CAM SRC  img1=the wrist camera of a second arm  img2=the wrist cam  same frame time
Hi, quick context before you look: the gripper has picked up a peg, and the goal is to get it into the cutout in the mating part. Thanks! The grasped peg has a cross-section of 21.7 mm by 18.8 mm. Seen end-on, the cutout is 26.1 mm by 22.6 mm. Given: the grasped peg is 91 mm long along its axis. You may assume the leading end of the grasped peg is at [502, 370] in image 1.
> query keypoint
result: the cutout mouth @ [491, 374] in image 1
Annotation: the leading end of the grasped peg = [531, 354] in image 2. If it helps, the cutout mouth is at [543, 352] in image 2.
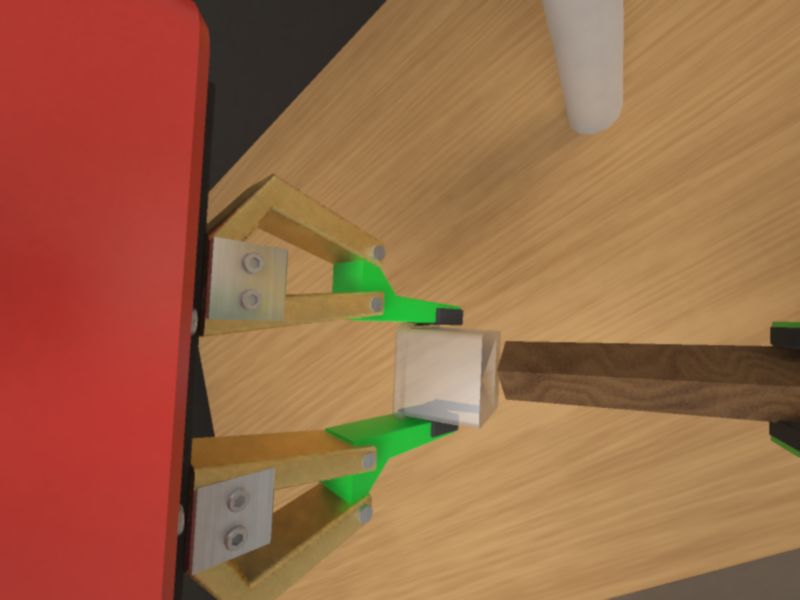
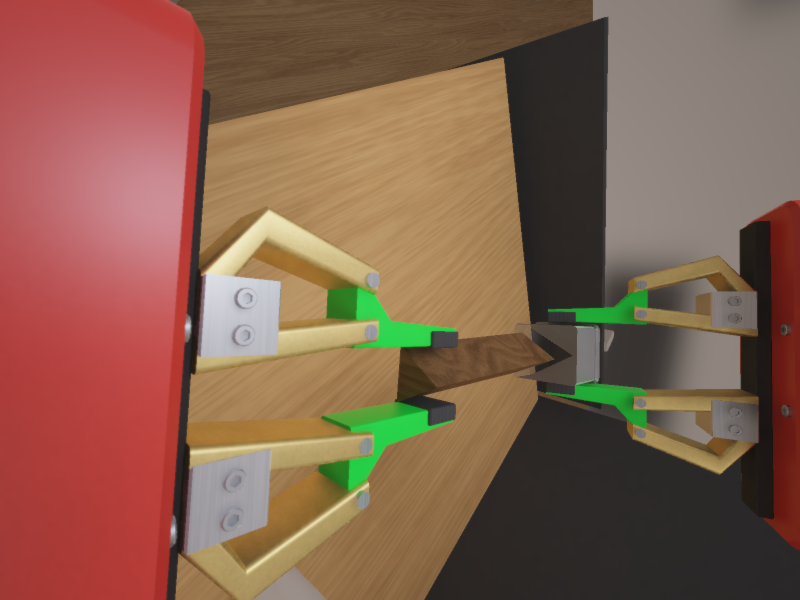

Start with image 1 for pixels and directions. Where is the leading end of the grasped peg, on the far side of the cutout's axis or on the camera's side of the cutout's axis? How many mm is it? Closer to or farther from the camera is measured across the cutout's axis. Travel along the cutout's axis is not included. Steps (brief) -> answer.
Image 1: tip at [502, 370], cutout at [491, 374]
Image 2: tip at [531, 354], cutout at [543, 352]
Let g be the gap along the axis, d the offset away from image 1's camera, and s the offset downward in image 1
s ≈ -1.9 mm
In image 1 it looks 3.9 mm out along the axis: 0.98 g + 0.18 d = 3.9
In image 2 it looks 6.1 mm out along the axis: 0.42 g + 0.86 d - 0.28 s = 6.1
Solving: g = 3.1 mm, d = 5.0 mm
Answer: 5.0 mm to the far side

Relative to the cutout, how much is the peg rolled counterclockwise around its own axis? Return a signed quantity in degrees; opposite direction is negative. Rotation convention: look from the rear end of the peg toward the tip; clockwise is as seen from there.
-6

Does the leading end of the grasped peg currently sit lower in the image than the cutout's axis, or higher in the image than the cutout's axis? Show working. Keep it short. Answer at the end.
Tip at [502, 370], cutout at [491, 374]
Gap along the axis ≈ 3.1 mm
Pushed straight in, it lands at [494, 369]
Its miss has a component of 5.5 px up in the image
Scale that way ≈ 2.84 px/mm
Offset = 5.5 / 2.84 = 1.9 mm
Answer: higher

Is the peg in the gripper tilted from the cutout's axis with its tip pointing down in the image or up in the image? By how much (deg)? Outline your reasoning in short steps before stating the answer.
Tip at [502, 370]
50 mm back along its center line: [672, 379]
If it were straight, that would be at [672, 388]
The difference has a component of 9.5 px up in the image
At about 3.37 px/mm, that's 9.5 / 3.37 = 2.8 mm
Its rear end leans asin(2.8 / 50) = 3° that way, so its tip points down in the image
Answer: 3 degrees down
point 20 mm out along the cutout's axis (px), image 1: [552, 381]
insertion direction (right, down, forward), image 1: [-0.90, -0.03, 0.43]
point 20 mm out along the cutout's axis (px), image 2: [525, 354]
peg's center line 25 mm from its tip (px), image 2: [506, 359]
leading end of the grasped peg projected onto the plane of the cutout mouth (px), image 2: [533, 354]

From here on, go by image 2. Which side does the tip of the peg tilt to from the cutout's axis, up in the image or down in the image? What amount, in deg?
3 degrees up

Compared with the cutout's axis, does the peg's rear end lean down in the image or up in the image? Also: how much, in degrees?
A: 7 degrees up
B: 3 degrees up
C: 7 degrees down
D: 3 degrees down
D
